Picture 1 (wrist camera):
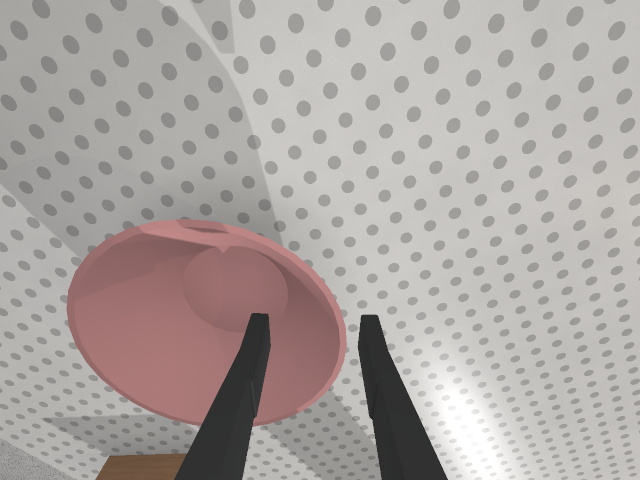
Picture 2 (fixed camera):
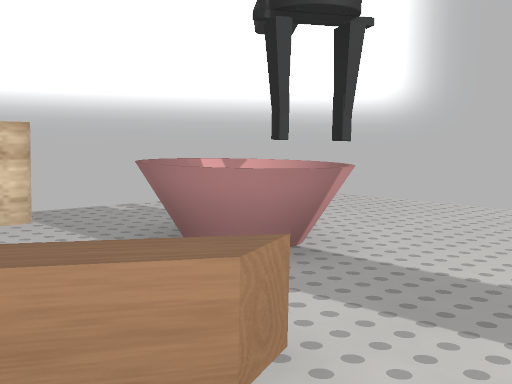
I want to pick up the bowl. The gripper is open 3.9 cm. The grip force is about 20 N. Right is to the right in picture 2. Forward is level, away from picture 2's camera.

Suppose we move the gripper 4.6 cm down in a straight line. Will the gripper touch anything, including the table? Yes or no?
Yes
